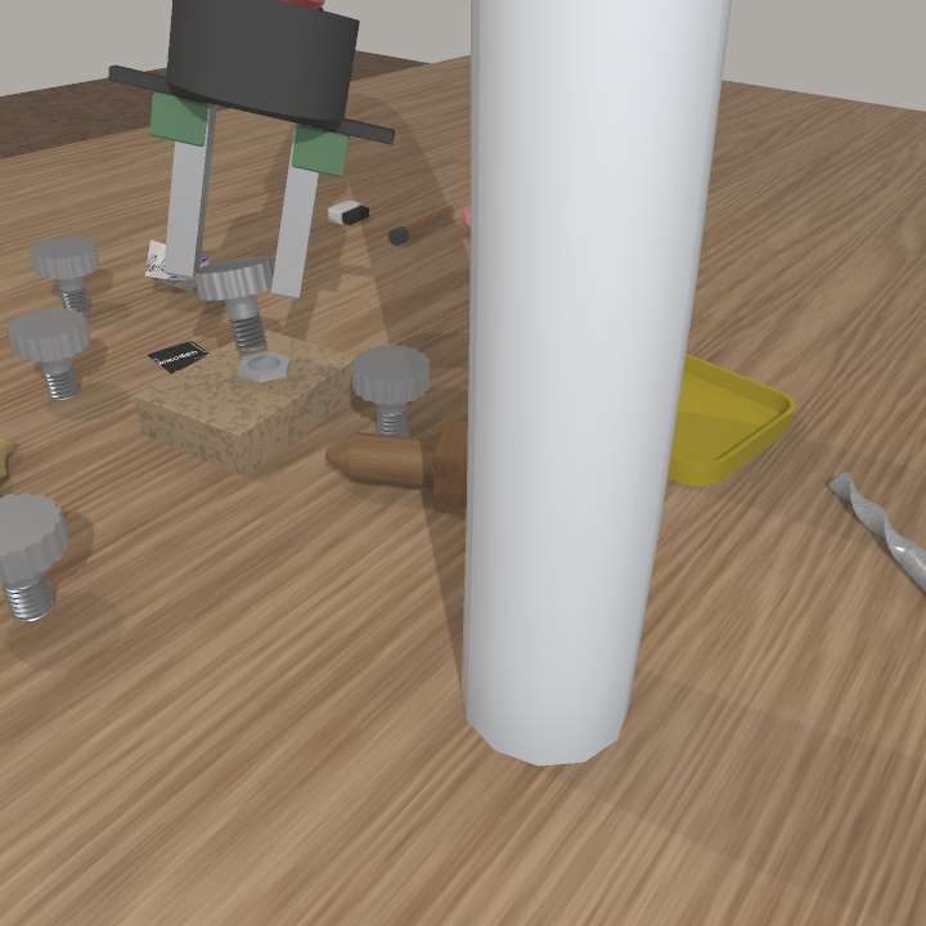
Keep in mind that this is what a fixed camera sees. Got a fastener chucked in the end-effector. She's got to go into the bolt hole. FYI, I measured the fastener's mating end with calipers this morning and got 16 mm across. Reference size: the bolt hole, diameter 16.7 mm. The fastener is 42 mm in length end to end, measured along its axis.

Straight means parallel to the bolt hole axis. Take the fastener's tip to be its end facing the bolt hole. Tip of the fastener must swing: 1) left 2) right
1
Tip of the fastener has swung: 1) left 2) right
2
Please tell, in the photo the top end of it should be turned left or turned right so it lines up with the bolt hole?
right
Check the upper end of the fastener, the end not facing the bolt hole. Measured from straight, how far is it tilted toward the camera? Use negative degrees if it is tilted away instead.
-13°
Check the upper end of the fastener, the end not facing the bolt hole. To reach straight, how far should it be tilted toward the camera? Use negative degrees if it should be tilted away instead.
13°
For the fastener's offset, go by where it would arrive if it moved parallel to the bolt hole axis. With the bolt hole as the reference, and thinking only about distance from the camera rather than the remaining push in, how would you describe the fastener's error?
Closer to the camera than the target
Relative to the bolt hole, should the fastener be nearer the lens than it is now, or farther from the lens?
Farther
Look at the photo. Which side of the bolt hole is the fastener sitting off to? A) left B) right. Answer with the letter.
A
